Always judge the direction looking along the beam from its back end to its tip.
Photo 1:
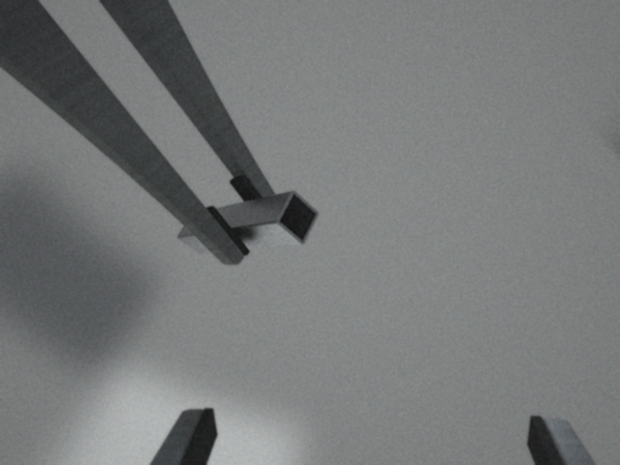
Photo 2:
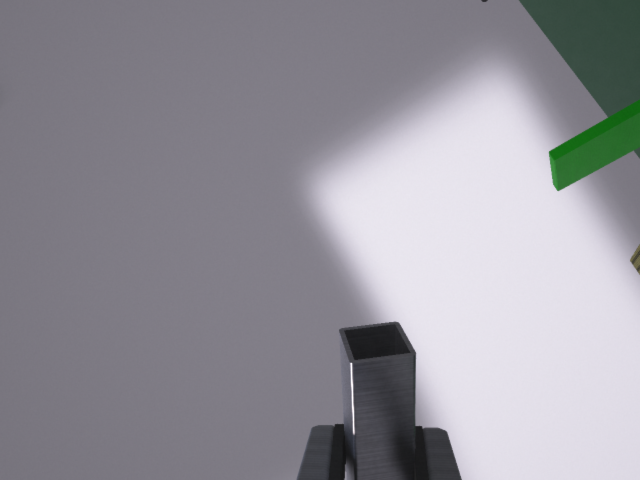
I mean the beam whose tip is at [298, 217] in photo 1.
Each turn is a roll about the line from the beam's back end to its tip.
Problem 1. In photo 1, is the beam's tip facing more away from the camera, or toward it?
Toward

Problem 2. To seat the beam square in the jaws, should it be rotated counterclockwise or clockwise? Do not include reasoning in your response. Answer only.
Counterclockwise
